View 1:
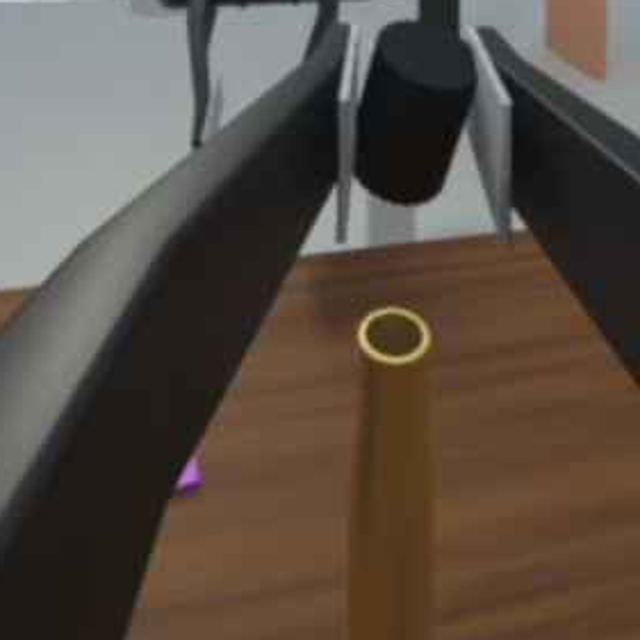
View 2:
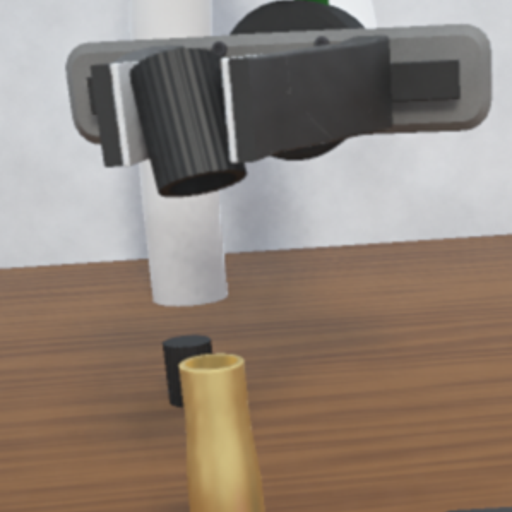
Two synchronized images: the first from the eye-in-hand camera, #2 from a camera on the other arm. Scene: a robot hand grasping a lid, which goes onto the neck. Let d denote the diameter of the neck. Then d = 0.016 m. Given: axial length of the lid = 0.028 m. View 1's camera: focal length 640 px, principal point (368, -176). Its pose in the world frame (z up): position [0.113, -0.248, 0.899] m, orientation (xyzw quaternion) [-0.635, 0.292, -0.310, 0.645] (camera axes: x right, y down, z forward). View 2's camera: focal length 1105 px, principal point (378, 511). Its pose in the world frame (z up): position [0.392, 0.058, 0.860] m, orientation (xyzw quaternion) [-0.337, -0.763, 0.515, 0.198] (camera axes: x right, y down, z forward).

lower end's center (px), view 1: (395, 162)
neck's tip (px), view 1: (393, 333)
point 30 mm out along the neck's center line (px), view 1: (396, 198)
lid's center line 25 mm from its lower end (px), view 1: (425, 64)
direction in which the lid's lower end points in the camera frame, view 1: [-0.23, 0.94, 0.26]
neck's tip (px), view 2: (211, 362)
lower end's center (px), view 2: (202, 184)
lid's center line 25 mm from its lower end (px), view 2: (177, 79)
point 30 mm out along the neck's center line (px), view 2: (198, 239)
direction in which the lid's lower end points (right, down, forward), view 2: [0.23, 0.97, 0.08]
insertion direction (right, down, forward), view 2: [0.04, 0.92, 0.39]
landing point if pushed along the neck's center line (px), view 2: (220, 353)
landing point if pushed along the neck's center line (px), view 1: (392, 361)

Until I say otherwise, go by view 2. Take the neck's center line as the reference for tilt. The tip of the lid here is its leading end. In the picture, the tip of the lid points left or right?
right

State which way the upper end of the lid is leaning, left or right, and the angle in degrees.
Left, 8 degrees

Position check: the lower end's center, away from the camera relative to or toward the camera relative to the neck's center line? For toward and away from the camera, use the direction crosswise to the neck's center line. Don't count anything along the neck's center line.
away

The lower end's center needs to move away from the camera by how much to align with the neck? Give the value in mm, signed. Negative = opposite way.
-7

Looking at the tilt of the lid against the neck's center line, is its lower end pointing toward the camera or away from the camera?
toward

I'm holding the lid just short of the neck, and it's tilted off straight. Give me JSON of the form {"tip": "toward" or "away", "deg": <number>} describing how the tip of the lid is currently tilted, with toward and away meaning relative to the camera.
{"tip": "toward", "deg": 19}

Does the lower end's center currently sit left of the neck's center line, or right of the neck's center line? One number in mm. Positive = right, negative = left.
2

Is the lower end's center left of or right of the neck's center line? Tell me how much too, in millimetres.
right, 2 mm

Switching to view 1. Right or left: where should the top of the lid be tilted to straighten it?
left

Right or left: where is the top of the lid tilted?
right
